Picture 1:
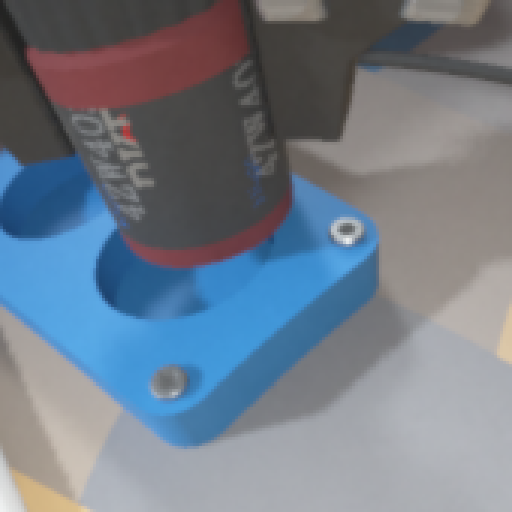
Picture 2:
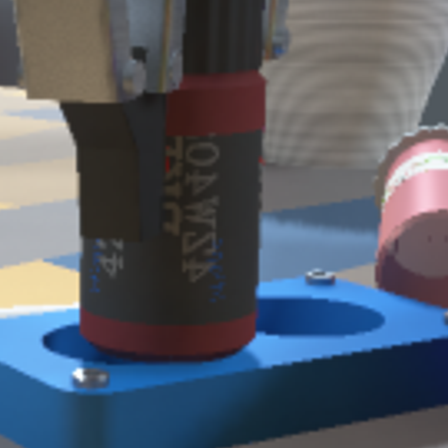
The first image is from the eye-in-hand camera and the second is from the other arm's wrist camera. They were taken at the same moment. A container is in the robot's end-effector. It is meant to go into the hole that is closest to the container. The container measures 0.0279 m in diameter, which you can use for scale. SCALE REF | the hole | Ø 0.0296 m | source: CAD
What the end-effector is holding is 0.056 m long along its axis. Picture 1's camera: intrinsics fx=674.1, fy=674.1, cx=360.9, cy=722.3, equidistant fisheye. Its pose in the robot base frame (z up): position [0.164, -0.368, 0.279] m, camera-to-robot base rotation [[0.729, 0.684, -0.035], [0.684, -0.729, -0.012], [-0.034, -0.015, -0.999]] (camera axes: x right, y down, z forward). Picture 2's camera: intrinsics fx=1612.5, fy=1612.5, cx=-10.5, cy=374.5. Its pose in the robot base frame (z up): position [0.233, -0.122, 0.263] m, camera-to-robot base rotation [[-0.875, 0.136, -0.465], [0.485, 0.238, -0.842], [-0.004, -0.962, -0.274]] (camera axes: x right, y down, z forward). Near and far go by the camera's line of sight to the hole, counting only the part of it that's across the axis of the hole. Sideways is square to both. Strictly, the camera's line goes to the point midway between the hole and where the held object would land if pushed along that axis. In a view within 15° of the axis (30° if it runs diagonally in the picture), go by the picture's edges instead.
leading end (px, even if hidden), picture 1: (209, 212)
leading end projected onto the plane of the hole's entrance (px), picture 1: (211, 216)
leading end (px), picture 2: (167, 344)
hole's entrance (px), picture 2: (131, 341)
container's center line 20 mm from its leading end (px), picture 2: (170, 220)
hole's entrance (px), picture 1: (181, 248)

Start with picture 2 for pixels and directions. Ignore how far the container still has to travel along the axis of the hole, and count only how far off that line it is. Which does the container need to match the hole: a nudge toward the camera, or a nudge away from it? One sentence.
It needs a nudge away from the camera.

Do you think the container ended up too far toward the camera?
Yes
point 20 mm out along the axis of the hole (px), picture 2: (134, 220)
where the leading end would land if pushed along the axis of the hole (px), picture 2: (166, 350)
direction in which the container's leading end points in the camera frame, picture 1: [0.03, 0.02, 1.00]

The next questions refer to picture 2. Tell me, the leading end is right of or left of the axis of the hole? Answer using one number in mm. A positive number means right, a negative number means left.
5.7

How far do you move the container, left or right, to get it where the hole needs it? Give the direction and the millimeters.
5.7 mm left

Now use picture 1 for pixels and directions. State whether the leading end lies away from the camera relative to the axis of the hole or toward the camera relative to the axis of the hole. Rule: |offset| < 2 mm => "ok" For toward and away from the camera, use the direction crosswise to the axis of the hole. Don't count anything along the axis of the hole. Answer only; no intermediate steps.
away

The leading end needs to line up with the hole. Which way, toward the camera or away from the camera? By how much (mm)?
4.9 mm toward
